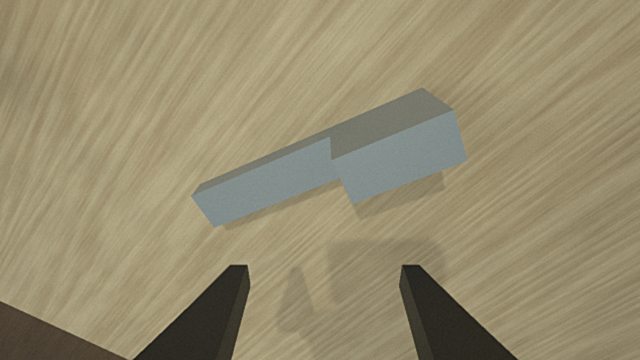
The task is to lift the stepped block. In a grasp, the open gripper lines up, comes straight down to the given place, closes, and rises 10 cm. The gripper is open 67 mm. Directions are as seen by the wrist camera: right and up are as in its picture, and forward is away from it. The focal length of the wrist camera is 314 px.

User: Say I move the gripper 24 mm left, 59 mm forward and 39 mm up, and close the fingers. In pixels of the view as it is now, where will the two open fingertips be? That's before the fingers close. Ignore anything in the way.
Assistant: (232, 185) and (338, 184)

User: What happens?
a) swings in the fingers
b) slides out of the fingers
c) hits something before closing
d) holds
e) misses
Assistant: c

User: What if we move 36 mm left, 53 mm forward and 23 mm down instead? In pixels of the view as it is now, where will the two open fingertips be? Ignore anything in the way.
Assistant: (208, 287) and (318, 287)

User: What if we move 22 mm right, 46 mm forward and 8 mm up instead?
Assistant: (303, 237) and (417, 237)

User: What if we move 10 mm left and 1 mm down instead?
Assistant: (227, 276) and (378, 276)
